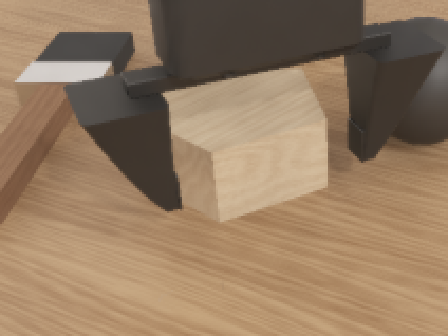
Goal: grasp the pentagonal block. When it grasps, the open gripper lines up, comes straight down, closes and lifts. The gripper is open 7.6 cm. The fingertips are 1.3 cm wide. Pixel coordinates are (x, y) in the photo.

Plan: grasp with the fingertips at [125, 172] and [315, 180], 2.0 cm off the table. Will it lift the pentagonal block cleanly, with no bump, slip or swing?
No.
